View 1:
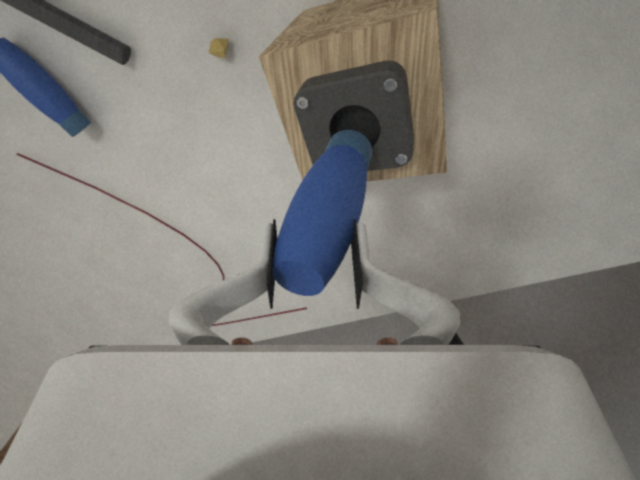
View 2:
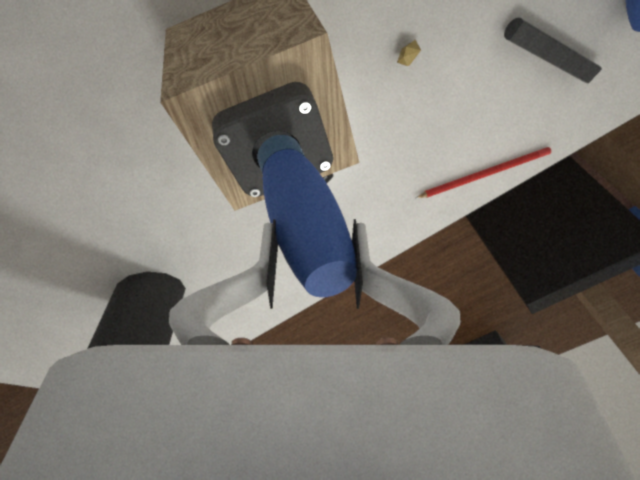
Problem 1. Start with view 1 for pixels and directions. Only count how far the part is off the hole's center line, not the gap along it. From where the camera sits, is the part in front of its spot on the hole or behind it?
behind
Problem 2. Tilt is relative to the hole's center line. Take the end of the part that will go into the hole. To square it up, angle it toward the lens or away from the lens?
Away from the lens
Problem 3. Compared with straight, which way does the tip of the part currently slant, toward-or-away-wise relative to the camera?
Toward the camera
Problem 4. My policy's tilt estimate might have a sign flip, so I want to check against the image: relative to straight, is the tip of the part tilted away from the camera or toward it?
The tip is tilted toward the camera.
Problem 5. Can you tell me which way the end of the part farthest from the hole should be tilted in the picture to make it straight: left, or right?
Right
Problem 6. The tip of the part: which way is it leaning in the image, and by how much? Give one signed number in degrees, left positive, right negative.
-3°
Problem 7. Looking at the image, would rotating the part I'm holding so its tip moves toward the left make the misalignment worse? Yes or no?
No
